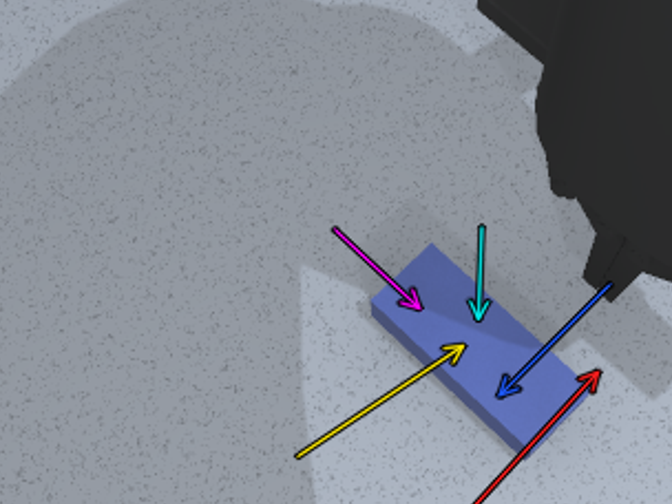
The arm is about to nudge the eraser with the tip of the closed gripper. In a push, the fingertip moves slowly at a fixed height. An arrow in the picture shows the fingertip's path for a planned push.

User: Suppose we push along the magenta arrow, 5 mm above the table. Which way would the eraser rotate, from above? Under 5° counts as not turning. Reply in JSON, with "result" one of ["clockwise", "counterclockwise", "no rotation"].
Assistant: {"result": "no rotation"}
